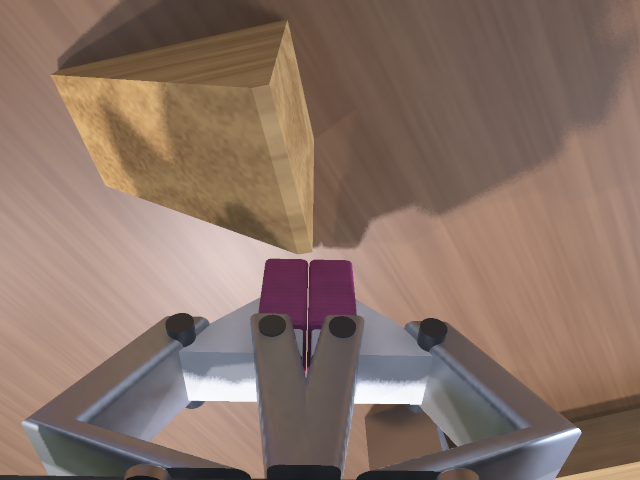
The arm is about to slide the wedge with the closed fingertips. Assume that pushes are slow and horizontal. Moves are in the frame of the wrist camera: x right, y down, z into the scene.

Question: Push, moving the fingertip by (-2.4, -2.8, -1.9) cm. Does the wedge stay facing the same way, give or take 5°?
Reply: No.
